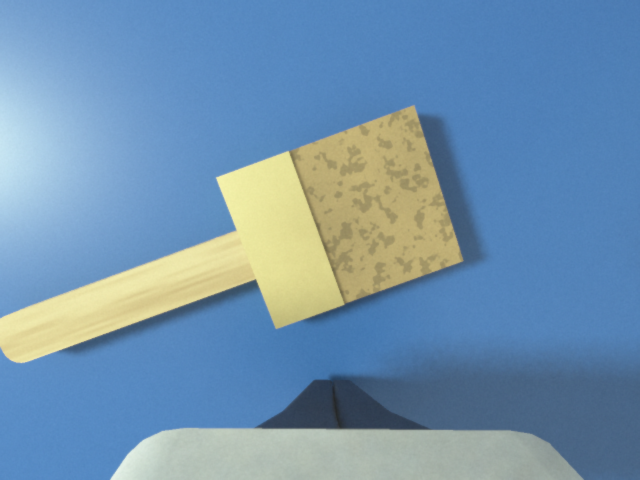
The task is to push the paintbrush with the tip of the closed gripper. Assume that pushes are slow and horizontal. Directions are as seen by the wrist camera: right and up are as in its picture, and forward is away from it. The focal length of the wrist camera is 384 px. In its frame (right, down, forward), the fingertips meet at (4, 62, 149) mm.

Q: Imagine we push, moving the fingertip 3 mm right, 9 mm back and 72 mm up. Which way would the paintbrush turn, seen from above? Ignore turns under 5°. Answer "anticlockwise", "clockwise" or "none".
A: anticlockwise
